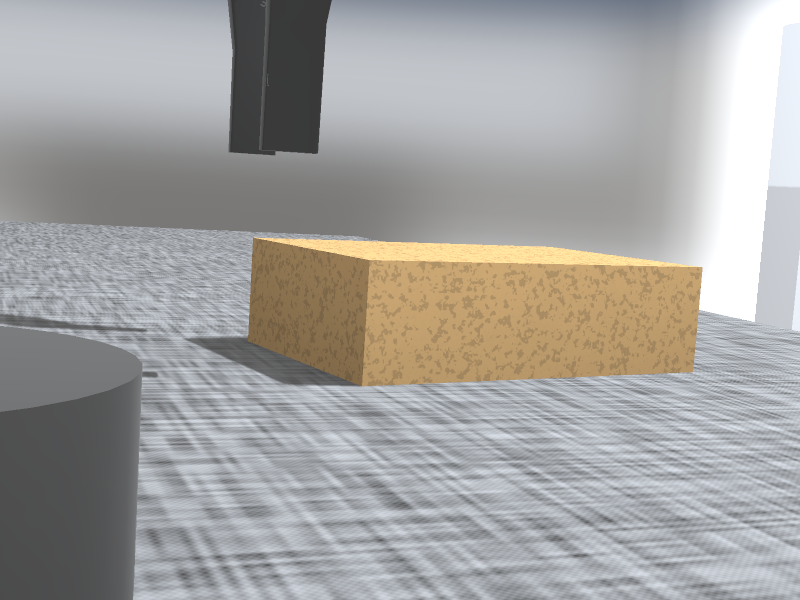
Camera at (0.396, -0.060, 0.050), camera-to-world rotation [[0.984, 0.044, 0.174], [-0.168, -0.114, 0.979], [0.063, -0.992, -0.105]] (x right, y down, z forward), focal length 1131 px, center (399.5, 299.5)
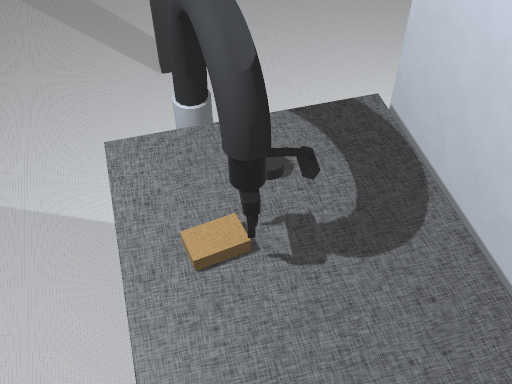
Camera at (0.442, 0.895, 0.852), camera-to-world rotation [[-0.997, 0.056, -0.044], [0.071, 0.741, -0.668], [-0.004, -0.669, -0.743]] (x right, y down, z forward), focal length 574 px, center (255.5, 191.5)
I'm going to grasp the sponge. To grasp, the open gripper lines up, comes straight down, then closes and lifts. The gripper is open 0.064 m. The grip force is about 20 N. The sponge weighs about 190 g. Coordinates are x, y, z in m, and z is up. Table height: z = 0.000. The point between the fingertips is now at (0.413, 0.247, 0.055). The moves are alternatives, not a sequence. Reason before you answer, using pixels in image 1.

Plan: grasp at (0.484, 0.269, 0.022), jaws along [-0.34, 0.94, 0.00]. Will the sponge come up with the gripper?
Open fingertips: (441, 269) and (561, 291)
Their height above the table: 0.022 m
Way in: a finger hits the sponge at (584, 263).
Answer: No.

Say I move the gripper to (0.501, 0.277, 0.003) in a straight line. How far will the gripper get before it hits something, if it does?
Path of the gripper's tip: (268, 152) to (538, 338)
Height above the table: 0.055 m to 0.003 m
After 0.052 m, a finger hits the sponge at (466, 259).
Answer: About 0.052 m
